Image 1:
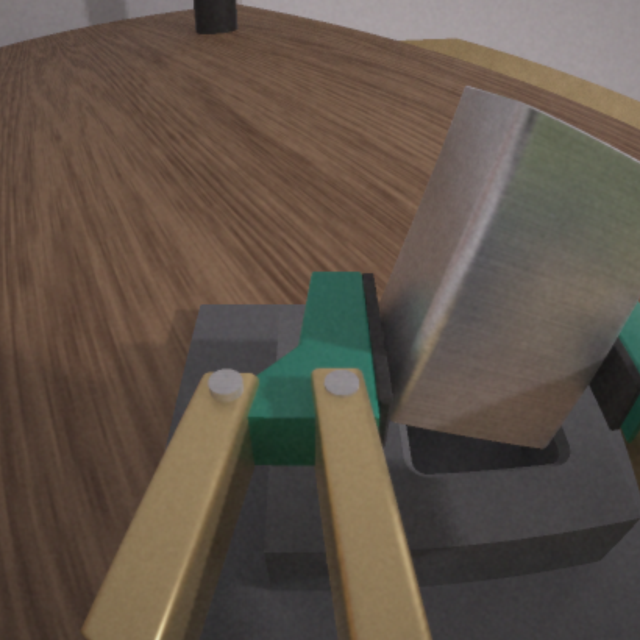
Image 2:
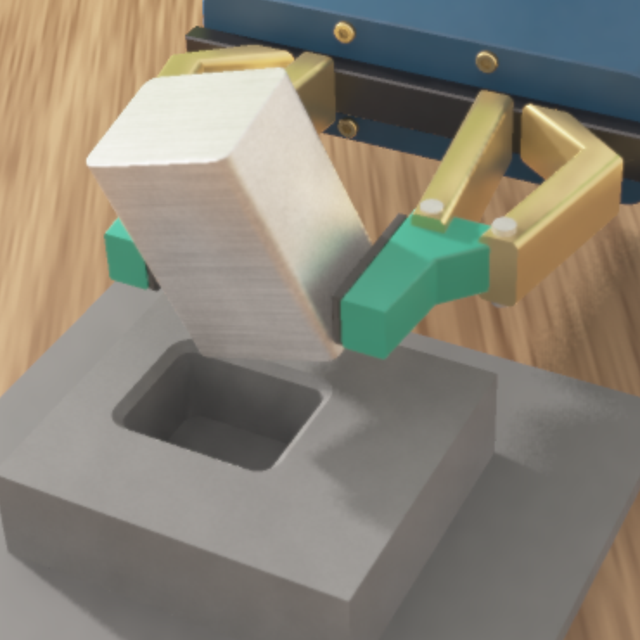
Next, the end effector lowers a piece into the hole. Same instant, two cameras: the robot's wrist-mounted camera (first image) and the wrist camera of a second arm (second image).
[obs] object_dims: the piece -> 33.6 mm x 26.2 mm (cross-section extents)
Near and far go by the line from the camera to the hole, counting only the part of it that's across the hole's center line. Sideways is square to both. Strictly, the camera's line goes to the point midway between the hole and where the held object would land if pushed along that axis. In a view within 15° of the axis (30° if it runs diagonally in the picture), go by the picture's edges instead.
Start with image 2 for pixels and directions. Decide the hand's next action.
Tilt the piece's tail end 20.8° right, pivoting on its leading end. Move the piece 15.4 mm left and 1.9 mm towards the camera. Then guide it straight in.
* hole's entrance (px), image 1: [481, 416]
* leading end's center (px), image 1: [454, 390]
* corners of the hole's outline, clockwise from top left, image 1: [400, 375], [532, 370], [565, 457], [415, 470]
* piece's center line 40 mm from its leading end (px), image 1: [554, 190]
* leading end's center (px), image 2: [293, 312]
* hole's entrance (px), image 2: [222, 401]
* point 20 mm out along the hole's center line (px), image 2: [215, 324]
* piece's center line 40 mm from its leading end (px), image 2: [207, 158]
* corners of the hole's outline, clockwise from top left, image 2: [183, 341], [328, 385], [265, 468], [115, 418]
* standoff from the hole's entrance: 20.2 mm
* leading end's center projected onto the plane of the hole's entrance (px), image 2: [297, 390]
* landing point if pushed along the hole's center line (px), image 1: [436, 453]
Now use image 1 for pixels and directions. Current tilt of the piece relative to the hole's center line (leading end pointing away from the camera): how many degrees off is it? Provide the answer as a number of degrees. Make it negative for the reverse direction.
-17.7
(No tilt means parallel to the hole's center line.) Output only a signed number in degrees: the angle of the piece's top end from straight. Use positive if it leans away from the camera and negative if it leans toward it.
17.7
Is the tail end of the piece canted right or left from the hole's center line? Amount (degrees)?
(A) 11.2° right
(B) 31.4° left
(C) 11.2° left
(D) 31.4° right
A
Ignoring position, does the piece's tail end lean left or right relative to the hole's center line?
right
